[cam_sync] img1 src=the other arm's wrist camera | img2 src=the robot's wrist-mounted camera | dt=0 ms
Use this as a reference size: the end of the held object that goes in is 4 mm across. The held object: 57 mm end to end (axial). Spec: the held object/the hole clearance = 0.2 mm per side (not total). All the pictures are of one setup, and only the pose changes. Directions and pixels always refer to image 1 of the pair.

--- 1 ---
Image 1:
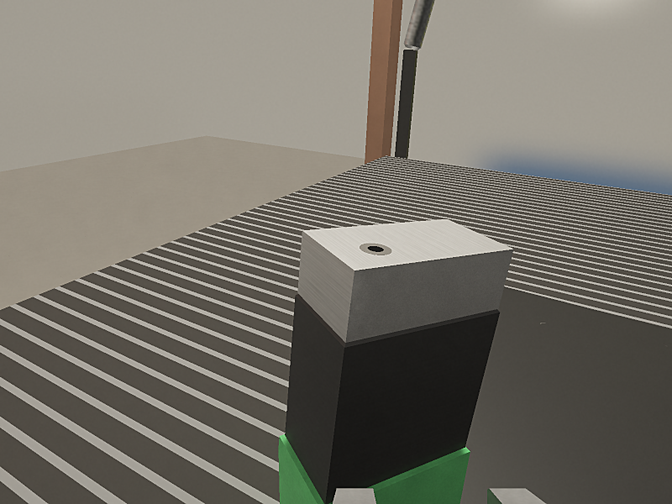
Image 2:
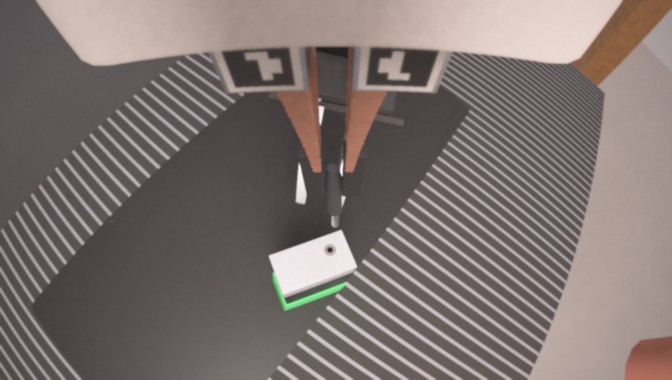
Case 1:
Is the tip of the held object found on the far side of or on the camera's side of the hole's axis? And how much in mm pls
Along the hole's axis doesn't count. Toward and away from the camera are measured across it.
2.7 mm to the camera's side

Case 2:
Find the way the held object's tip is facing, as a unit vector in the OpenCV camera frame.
[-0.22, 0.86, 0.46]

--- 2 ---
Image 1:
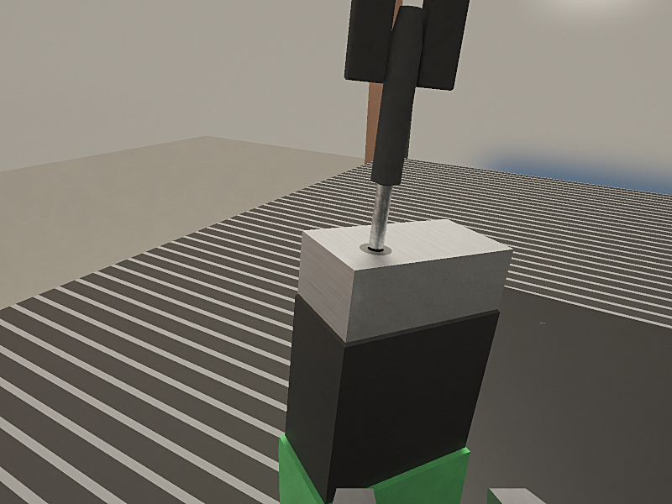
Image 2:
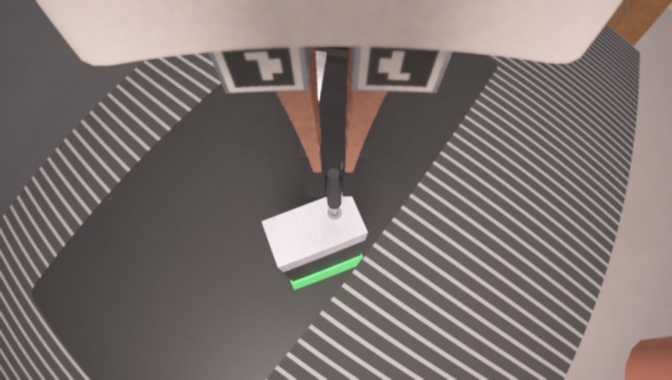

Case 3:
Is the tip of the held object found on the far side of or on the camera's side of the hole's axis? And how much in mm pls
0.0 mm

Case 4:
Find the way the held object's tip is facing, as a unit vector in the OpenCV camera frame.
[-0.10, 0.93, 0.36]

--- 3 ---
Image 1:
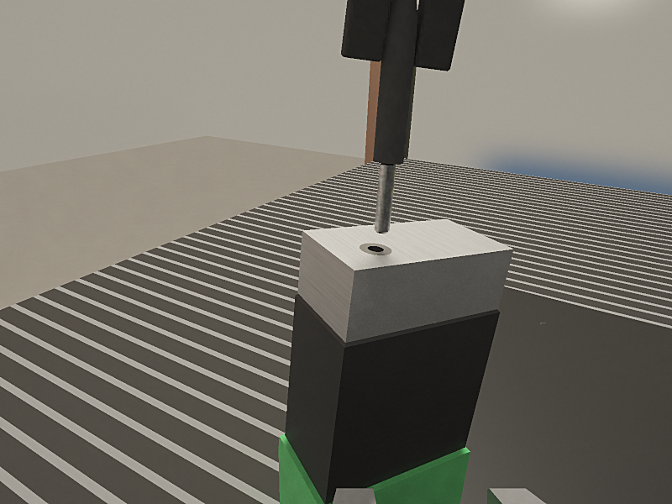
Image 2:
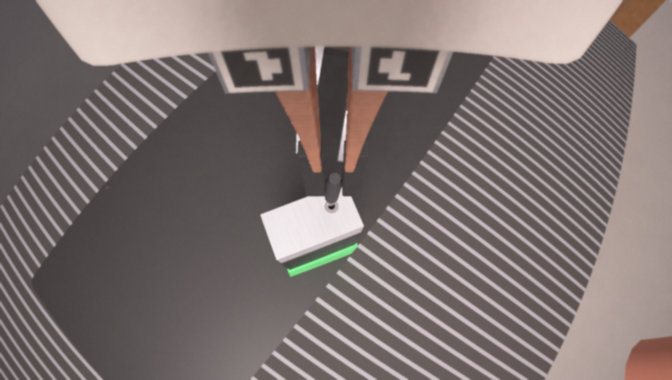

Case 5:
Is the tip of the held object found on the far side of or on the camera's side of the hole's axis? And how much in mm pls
0.6 mm to the camera's side

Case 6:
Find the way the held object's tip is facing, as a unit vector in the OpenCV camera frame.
[-0.06, 0.96, 0.29]

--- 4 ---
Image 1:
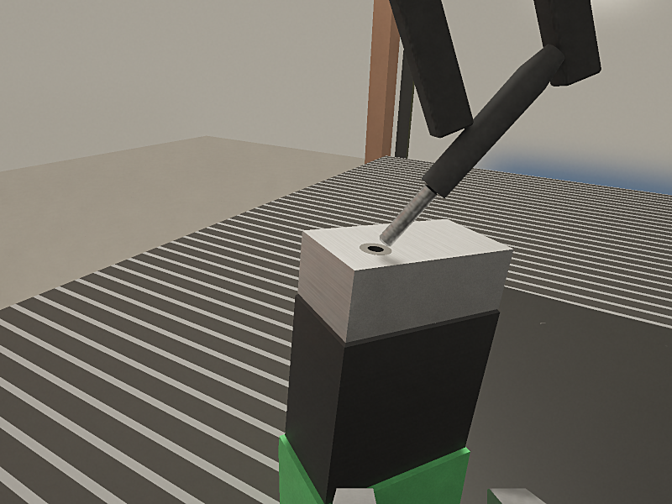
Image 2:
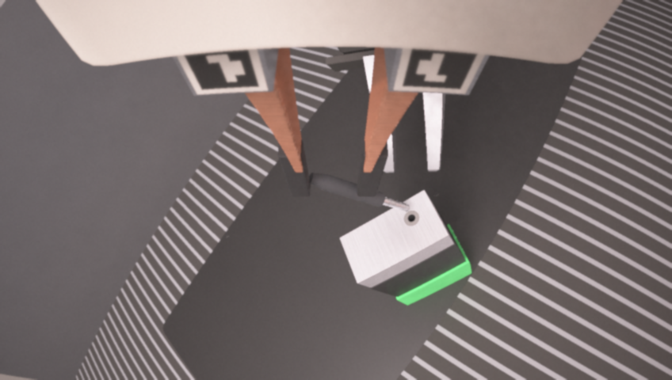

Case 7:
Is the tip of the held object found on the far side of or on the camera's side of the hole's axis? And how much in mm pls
4.2 mm to the camera's side

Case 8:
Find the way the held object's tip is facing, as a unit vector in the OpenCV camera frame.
[-0.63, 0.73, 0.28]

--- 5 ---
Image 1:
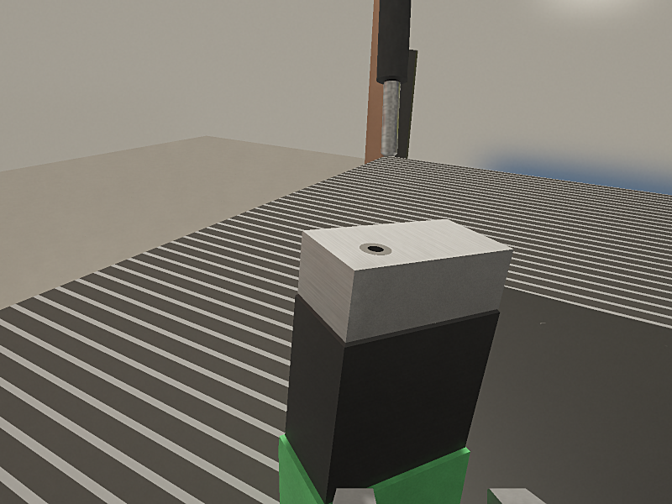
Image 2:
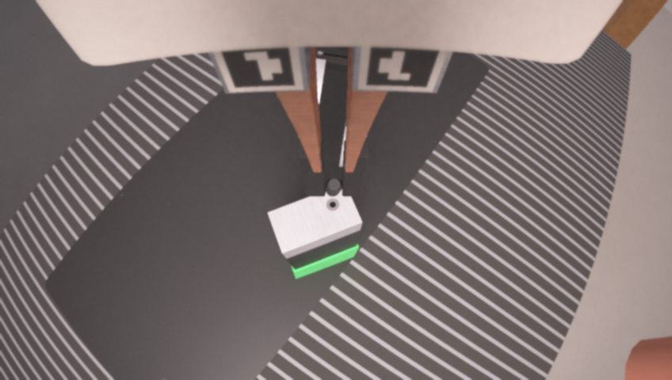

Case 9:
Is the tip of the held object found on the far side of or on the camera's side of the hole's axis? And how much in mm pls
0.0 mm

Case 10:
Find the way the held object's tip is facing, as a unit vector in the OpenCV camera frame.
[-0.03, 1.00, 0.07]
